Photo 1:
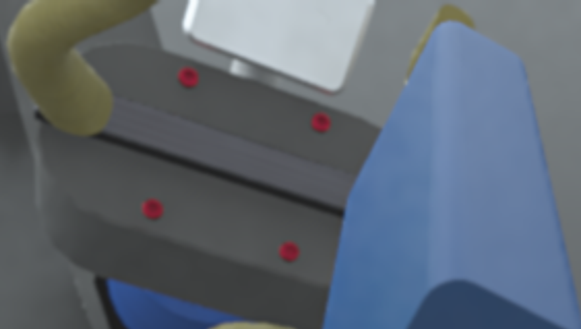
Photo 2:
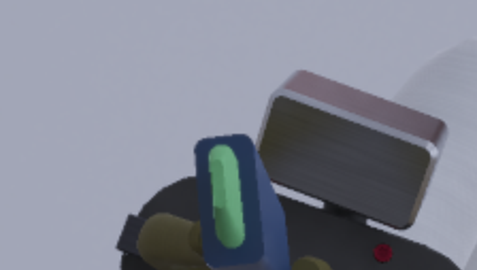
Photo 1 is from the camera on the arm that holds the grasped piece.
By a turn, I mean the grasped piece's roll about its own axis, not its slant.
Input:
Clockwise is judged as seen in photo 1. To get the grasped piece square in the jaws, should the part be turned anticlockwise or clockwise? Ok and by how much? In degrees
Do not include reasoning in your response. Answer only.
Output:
26.5 deg anticlockwise

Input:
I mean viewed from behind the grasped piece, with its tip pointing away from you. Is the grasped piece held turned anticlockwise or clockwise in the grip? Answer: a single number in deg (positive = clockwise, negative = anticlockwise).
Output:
26.5

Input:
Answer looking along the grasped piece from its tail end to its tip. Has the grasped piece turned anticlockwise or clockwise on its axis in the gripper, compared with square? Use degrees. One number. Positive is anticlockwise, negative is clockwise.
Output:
-26.5
